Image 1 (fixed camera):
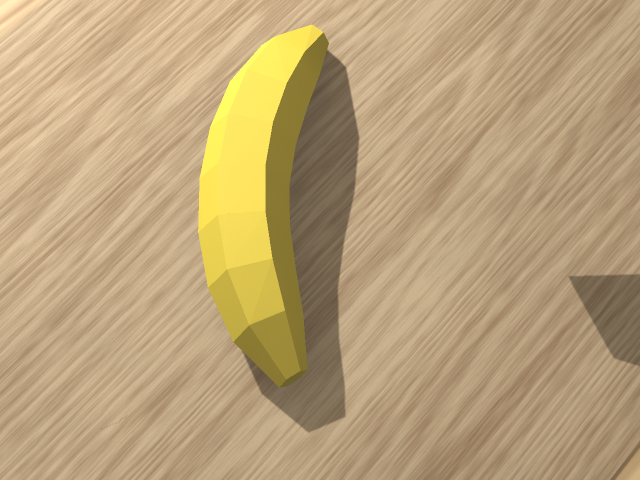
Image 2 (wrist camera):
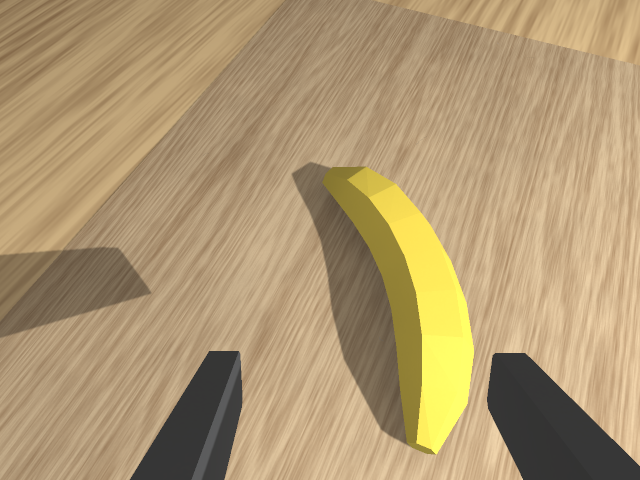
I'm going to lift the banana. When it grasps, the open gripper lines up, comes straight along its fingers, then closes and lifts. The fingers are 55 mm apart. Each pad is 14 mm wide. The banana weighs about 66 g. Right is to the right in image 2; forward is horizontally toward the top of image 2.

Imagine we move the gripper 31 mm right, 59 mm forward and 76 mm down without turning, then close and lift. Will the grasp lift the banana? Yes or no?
Yes

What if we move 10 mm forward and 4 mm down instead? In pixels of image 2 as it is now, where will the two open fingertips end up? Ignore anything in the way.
(247, 338) and (475, 340)

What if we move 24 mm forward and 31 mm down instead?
(263, 328) and (442, 330)

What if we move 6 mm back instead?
(238, 405) and (495, 407)

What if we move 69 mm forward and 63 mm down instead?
(278, 256) and (409, 256)

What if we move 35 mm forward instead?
(253, 243) and (462, 245)

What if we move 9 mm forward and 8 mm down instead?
(249, 350) and (472, 352)

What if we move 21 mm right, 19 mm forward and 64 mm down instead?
(329, 376) and (482, 377)
